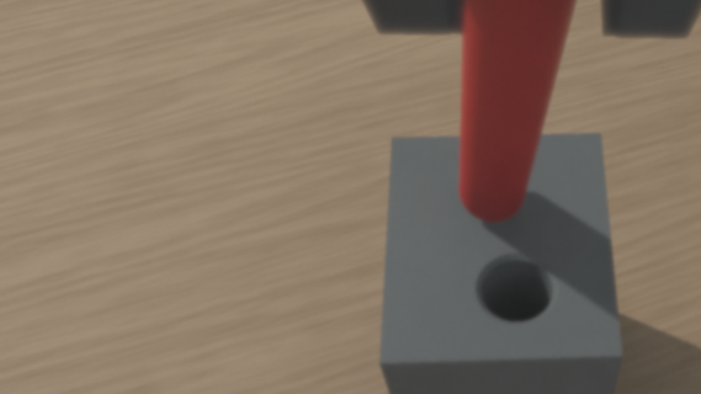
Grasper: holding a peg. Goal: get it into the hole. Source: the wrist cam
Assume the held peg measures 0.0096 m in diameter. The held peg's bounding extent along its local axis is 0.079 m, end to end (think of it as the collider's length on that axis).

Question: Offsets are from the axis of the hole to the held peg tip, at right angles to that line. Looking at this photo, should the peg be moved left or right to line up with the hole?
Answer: It should be moved right.
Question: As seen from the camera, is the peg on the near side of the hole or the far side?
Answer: far
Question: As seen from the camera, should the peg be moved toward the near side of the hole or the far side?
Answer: near
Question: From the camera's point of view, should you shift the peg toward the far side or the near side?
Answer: The near side
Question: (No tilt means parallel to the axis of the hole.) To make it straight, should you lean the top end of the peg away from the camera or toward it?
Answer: away
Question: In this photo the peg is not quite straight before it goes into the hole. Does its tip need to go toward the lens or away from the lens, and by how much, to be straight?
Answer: Toward the lens, 19°
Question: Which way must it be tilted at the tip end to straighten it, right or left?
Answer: right
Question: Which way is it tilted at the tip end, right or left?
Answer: left
